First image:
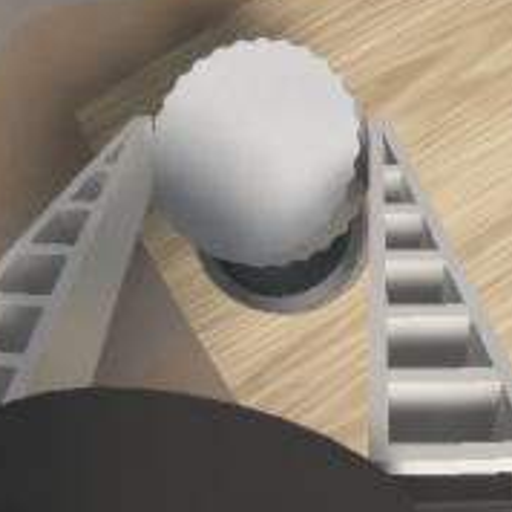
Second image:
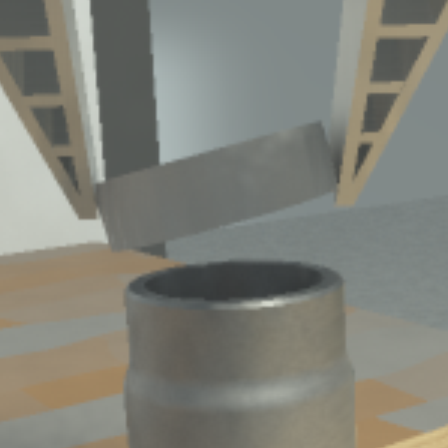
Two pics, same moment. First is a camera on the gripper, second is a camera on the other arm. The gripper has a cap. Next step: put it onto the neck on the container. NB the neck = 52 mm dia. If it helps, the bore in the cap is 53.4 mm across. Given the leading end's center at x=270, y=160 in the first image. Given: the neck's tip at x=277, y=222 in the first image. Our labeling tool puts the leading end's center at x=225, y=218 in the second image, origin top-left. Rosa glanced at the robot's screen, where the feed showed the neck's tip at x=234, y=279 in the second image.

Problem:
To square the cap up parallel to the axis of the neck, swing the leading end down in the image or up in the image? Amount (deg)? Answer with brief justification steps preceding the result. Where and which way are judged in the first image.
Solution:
Leading end at x=270, y=160
10 mm back along its center line: x=257, y=152
If it were straight, that would be at x=265, y=155
The difference has a component of 3.8 px up in the image
At about 3.79 px/mm, that's 3.8 / 3.79 = 1.0 mm
Its back end leans asin(1.0 / 10) = 6° that way, so its leading end points down in the image
=> up, 6°
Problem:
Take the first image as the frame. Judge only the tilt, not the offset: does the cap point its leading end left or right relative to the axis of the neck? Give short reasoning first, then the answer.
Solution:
Leading end at x=270, y=160
10 mm back along its center line: x=257, y=152
If it were straight, that would be at x=265, y=155
The difference has a component of 8.3 px left
At about 3.76 px/mm, that's 8.3 / 3.76 = 2.2 mm
Its back end leans asin(2.2 / 10) = 13° that way, so its leading end points right
=> right
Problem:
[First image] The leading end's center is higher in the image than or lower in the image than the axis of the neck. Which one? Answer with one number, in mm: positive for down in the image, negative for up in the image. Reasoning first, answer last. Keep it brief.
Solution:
Leading end at x=270, y=160, neck at x=277, y=222
Gap along the axis ≈ 12.2 mm
Pushed straight on, it lands at x=276, y=166
Its miss has a component of 56.7 px up in the image
Scale that way ≈ 3.47 px/mm
Offset = 56.7 / 3.47 = 16.3 mm
=> -16.3
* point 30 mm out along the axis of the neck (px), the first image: x=262, y=216
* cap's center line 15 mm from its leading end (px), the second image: x=208, y=159
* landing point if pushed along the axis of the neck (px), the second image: x=228, y=267
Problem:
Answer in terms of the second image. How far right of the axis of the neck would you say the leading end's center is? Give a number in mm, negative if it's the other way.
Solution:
-1.4
